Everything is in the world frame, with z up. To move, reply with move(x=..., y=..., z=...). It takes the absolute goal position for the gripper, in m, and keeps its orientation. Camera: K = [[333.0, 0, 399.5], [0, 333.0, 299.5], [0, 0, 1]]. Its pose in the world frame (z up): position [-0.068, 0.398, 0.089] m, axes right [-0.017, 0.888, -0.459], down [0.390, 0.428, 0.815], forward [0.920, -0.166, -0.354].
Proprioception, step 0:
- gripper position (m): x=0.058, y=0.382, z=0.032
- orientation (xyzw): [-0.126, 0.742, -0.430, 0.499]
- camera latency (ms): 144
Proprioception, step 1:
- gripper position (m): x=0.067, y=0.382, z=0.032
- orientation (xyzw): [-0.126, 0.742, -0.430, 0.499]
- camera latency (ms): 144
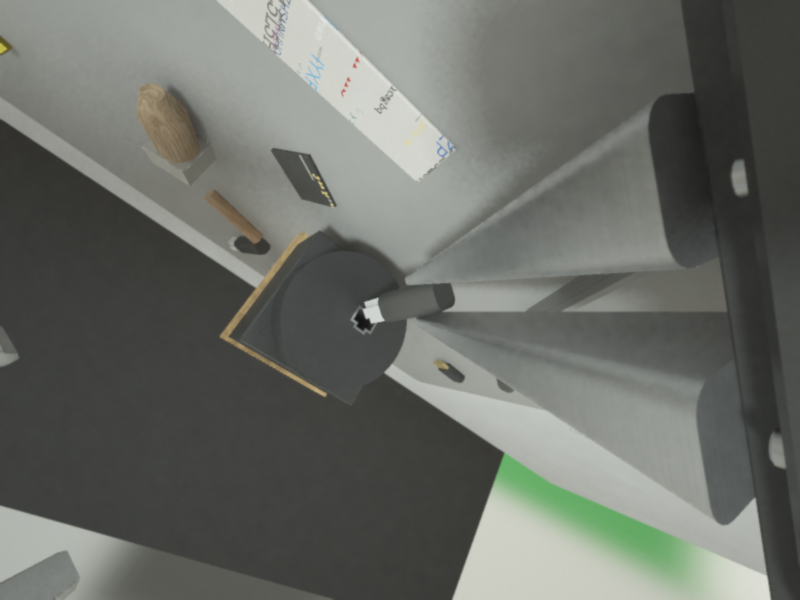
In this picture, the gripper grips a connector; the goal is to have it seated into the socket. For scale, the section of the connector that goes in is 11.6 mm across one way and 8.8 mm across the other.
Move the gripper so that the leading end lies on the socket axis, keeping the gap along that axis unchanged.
move(x=0.068, y=0.383, z=0.037)
